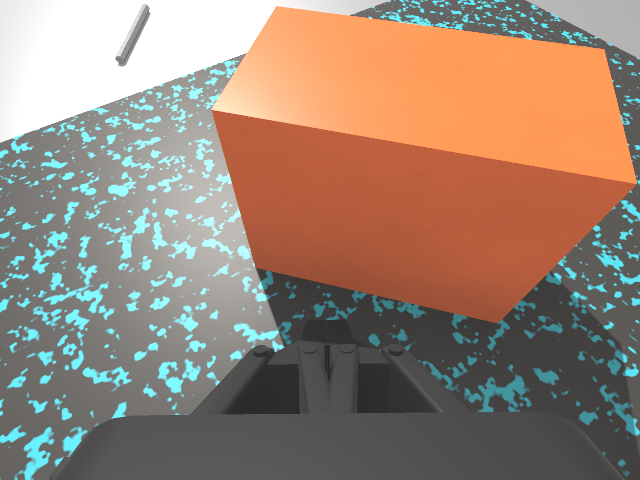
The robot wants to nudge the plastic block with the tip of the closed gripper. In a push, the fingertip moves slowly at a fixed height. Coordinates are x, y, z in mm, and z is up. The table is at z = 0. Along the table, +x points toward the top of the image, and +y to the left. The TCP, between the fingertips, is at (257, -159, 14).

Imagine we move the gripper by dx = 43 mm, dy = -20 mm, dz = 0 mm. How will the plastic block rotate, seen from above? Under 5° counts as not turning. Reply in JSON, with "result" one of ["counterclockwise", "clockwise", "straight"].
{"result": "straight"}

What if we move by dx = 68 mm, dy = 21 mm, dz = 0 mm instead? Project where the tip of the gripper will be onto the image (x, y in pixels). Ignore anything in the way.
(281, 201)

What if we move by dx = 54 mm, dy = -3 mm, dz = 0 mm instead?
(331, 226)

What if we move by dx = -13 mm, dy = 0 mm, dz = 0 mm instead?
(326, 378)
